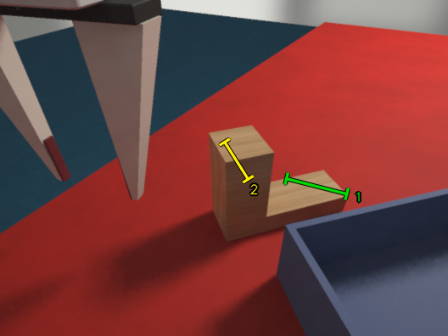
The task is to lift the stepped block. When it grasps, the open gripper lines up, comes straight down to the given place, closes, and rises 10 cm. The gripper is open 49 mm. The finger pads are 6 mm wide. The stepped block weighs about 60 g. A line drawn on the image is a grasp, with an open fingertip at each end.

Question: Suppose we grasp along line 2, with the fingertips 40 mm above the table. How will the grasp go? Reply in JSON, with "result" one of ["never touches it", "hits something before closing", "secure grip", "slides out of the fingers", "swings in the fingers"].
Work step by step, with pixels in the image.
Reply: Open fingertips: (224, 142) and (248, 179)
Way in: a finger hits the stepped block at (245, 144).
Answer: {"result": "hits something before closing"}
